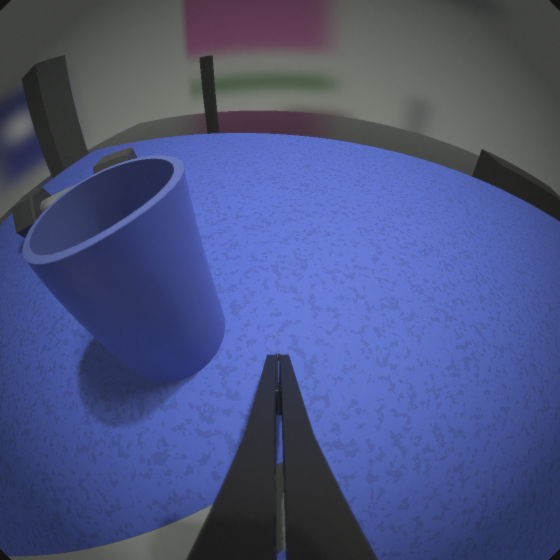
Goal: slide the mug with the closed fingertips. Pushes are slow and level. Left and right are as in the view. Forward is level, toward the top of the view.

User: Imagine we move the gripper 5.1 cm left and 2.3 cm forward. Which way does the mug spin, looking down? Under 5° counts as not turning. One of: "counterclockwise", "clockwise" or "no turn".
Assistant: no turn

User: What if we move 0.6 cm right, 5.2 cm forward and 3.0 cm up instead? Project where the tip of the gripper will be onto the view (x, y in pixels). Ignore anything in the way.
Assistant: [290, 238]
